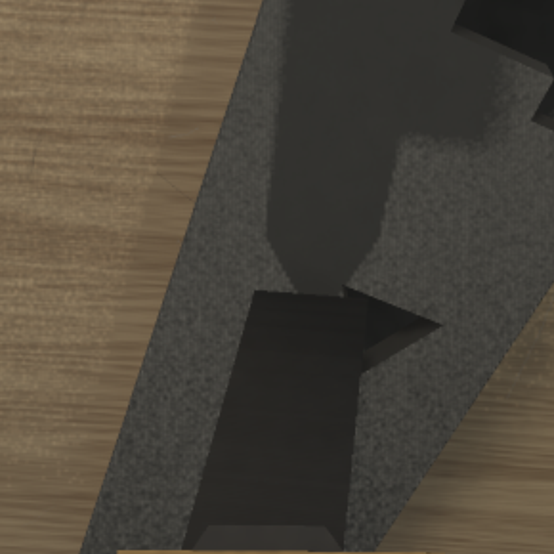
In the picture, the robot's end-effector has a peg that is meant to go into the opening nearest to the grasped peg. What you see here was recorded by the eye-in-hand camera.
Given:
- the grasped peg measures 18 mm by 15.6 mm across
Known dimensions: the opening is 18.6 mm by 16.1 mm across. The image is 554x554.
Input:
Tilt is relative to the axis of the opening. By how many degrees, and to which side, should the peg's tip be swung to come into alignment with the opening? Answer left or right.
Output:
2 degrees, left

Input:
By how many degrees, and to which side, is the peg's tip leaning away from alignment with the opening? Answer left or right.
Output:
2 degrees, right

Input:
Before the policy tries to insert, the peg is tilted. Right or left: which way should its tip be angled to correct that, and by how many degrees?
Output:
Left, 2 degrees

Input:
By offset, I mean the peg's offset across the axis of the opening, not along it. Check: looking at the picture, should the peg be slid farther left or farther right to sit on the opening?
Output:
Farther right

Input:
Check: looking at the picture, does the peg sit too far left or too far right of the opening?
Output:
Too far left

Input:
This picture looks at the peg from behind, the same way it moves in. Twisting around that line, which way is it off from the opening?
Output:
Counterclockwise.

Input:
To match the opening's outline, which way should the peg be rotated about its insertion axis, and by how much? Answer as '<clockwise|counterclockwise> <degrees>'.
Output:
clockwise 20

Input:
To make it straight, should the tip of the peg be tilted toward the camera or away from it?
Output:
The tip should be tilted 5° away from the camera.

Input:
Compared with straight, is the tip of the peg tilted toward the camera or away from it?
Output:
The tip is tilted 5° toward the camera.

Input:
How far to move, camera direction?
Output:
4.9 mm away from the camera.

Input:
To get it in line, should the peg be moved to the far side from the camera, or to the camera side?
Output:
To the far side from the camera, 4.9 mm.

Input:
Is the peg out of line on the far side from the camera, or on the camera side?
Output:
On the camera side, 4.9 mm.
